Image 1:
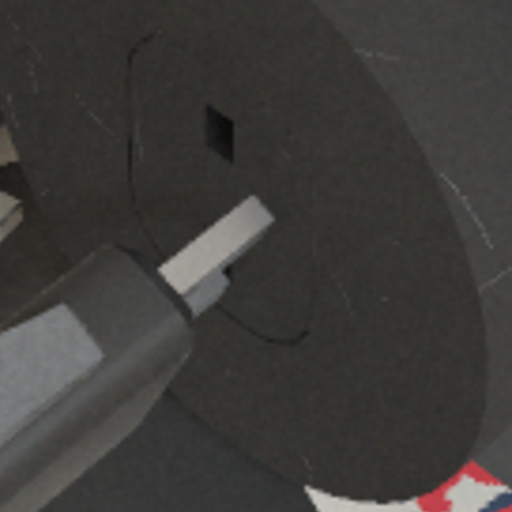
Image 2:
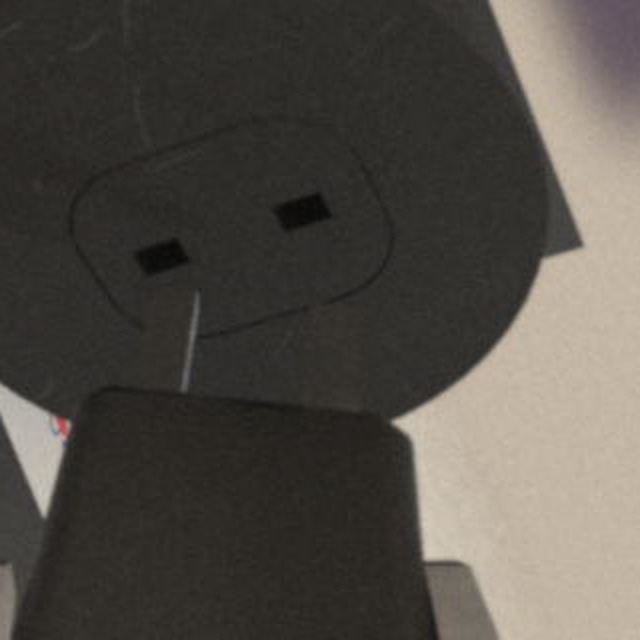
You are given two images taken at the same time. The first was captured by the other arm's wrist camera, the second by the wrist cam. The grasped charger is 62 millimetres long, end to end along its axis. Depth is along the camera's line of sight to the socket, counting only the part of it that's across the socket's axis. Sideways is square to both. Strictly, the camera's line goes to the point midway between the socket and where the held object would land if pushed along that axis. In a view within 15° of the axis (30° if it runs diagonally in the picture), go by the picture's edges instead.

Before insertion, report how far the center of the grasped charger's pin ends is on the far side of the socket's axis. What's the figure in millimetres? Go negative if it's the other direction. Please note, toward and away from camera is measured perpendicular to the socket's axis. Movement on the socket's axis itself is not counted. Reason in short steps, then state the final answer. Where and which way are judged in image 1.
Image 1: leading end at (237, 247), socket at (218, 194)
Image 2: leading end at (253, 302), socket at (230, 235)
Let g be the gap along the axis, d the offset away from image 1's camera, and s the offset downward in image 1
s ≈ 6.9 mm
In image 1 it looks 1.8 mm out along the axis: 0.87 g + 0.49 d - 0.01 s = 1.8
In image 2 it looks 3.5 mm across the axis (right is positive): -0.99 d - 0.16 s = 3.5
Solving: g = 4.8 mm, d = -4.7 mm
Final answer: -4.7
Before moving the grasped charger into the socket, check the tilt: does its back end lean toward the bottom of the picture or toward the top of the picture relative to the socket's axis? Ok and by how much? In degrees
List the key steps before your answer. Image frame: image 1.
Leading end at (237, 247)
20 mm back along its center line: (121, 340)
If it were straight, that would be at (119, 330)
The difference has a component of 9.5 px toward the bottom of the picture
At about 8.19 px/mm, that's 9.5 / 8.19 = 1.2 mm
Its back end leans asin(1.2 / 20) = 3° that way, so its leading end points toward the top of the picture
Final answer: 3 degrees down
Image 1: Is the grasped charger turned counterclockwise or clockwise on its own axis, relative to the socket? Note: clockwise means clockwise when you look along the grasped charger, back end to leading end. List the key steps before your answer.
Across its leading end, its midline runs from (226, 235) to (247, 258)
Matched to the socket, that would run from (225, 238) to (248, 255)
So it's rolled about 25° clockwise
Final answer: Clockwise
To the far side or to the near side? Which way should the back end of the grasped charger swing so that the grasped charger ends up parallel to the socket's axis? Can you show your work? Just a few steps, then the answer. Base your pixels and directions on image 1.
If it were straight, the grasped charger would be seen about 61° from end-on
It's seen about 65° from end-on
Its back end leans 65 - 61 = 4° to the far side, so its leading end points to the near side
Final answer: Near side
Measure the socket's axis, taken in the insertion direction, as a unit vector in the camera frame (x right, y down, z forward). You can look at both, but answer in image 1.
[0.67, -0.46, 0.59]
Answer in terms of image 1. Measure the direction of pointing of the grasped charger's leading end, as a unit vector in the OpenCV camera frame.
[0.66, -0.53, 0.53]
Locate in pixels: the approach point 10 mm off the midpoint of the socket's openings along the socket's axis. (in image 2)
(229, 293)
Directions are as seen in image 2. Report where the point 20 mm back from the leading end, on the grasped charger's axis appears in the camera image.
(240, 446)
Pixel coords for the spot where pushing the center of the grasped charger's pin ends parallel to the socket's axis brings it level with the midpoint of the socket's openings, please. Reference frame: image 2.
(253, 275)
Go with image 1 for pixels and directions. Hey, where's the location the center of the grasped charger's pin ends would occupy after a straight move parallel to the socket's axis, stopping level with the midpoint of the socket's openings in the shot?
(263, 228)
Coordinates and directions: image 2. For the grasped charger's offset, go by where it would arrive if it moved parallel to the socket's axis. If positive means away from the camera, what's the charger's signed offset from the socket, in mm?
+7.6 mm
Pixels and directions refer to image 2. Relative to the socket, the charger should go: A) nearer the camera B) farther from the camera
A
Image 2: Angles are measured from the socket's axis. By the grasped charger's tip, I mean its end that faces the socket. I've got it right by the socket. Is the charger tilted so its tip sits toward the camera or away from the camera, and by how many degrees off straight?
Tip toward the camera, 3°
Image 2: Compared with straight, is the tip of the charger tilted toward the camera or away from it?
The tip is tilted 3° toward the camera.
